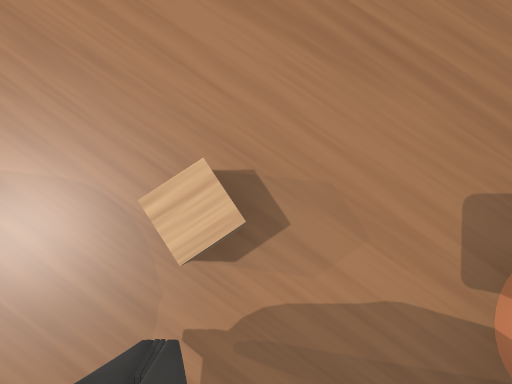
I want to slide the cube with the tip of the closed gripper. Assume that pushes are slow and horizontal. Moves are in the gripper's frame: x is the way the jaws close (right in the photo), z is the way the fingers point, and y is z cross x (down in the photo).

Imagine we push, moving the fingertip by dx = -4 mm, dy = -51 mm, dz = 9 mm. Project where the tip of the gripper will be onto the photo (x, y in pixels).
[151, 201]

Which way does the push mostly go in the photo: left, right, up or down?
up

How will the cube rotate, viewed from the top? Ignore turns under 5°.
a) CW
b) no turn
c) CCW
a
